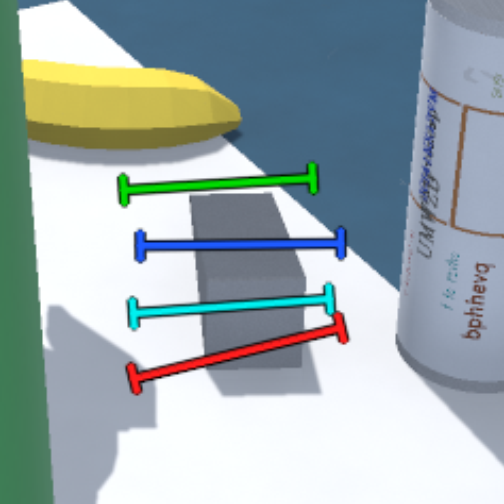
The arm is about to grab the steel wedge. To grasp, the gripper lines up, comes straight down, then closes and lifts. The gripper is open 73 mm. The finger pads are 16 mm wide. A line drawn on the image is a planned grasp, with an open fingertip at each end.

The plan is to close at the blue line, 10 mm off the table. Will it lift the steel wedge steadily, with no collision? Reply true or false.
true
